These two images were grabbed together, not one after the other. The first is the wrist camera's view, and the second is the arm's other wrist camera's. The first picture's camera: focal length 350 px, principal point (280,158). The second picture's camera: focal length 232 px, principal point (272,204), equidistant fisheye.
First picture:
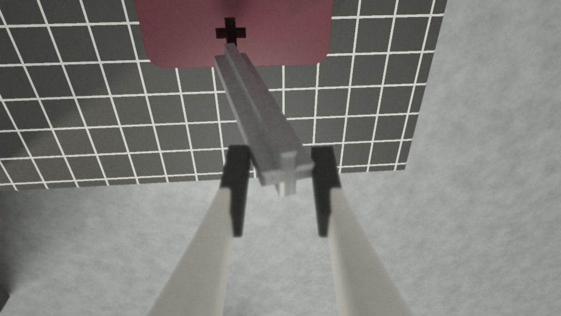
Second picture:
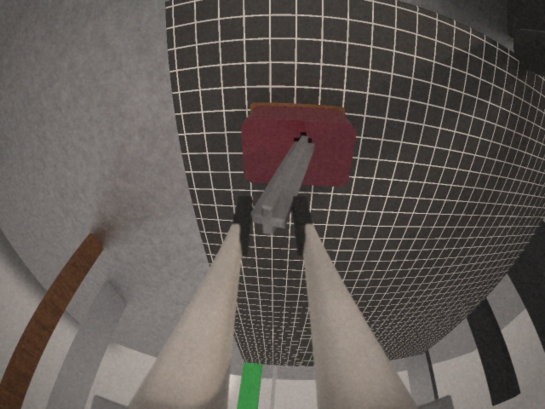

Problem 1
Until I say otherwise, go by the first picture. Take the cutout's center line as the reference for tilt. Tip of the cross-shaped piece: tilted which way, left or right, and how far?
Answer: 11.7° to the left
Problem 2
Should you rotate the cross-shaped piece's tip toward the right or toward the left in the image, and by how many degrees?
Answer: Toward the right, 11.7°
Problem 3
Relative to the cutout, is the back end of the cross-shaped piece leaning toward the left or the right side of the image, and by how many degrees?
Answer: Toward the right side, 11.7 degrees
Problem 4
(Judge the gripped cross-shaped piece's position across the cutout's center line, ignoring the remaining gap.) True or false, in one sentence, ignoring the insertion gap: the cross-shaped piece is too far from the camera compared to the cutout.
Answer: True, it is too far from the camera.
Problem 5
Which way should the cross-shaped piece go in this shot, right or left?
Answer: It should go left.
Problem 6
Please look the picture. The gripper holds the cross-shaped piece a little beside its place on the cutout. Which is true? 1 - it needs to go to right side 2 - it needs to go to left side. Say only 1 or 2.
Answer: 2
